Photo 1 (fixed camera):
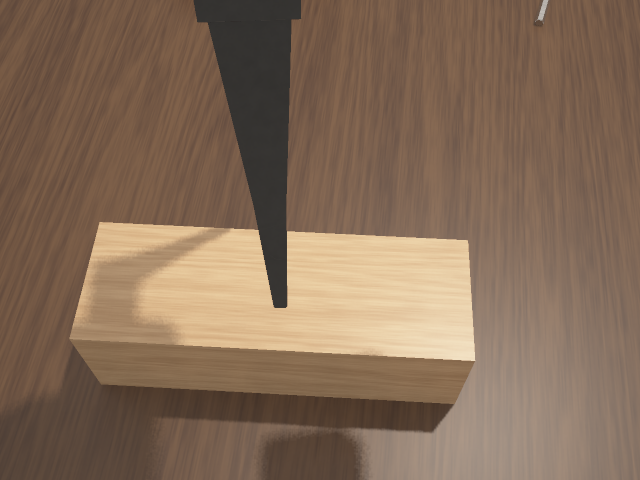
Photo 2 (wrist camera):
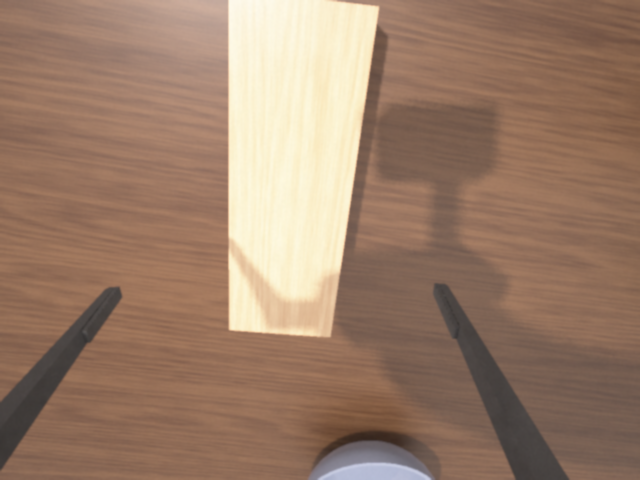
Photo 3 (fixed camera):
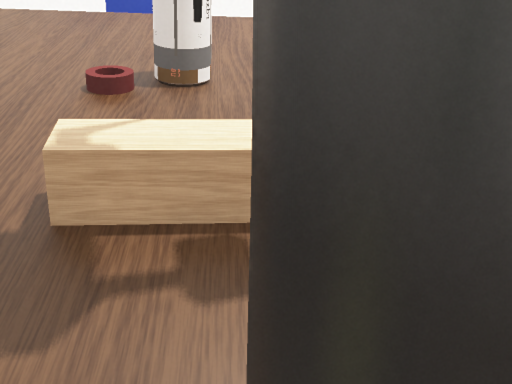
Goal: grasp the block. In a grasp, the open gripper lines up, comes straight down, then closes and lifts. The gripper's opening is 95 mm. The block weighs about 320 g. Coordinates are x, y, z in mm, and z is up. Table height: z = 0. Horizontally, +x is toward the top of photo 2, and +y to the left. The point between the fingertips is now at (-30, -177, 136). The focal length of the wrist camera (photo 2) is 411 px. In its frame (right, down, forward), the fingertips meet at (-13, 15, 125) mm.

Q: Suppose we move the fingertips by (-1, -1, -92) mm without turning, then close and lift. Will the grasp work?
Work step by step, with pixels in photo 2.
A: Open fingertips: (200, 186) and (389, 185)
Their height above the table: 45 mm
Way in: clear.
The fingers overlap it by 8 mm from their tips.
Width at the pads: 59 mm
Once gripped, the pads press on it about 5° from head-on.
Weight: about 320 g
Center of mass: (292, 180), 4 mm horizontally from the middle of where it's gripped
The pads can hold that.
Answer: Yes

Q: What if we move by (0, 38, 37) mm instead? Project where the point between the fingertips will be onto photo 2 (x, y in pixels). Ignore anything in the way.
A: (92, 387)

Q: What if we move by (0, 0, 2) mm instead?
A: (277, 294)

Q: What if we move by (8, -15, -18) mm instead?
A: (325, 239)

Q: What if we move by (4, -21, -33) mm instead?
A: (341, 230)
